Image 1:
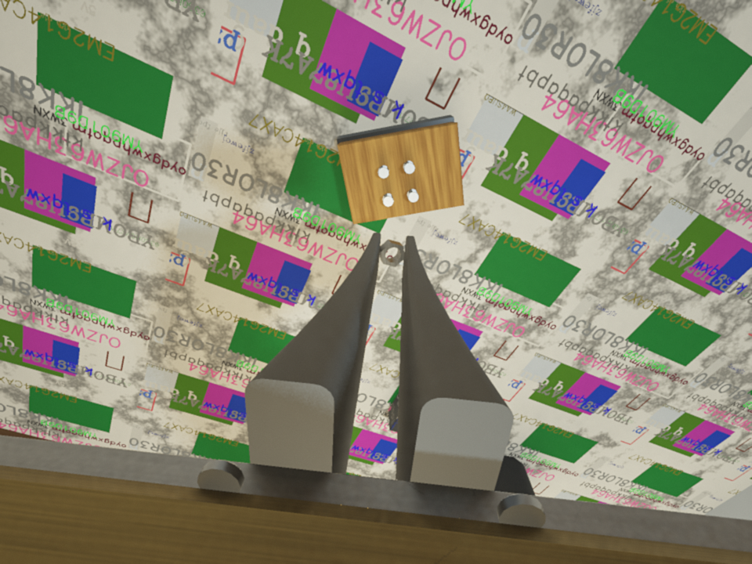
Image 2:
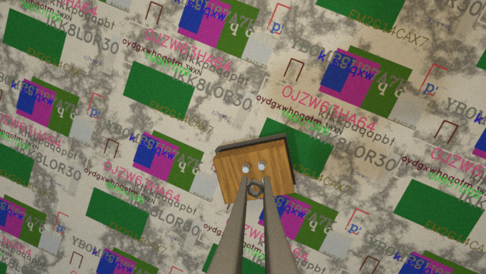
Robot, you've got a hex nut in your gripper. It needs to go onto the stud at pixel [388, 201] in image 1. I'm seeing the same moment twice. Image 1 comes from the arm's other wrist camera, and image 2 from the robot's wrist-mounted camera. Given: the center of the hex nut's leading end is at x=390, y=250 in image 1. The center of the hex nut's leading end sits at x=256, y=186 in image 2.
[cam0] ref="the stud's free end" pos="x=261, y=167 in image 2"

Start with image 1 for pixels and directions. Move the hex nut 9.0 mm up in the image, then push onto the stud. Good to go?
Not yet. Tilt the hex nut's rear end 14° left and 2° up in the image, pivoting on its leading end. Then make that move, and slide it straight on.
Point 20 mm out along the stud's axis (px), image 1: x=389, y=209
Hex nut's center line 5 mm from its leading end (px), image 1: x=393, y=255
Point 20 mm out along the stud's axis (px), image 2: x=260, y=176
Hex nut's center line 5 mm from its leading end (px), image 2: x=254, y=189
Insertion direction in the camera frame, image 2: [0.12, -0.25, 0.96]
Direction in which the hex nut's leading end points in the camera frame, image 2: [0.35, -0.22, 0.91]
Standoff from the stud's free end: 58.2 mm
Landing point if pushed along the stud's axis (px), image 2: x=261, y=157
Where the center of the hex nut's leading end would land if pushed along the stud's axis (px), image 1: x=387, y=217
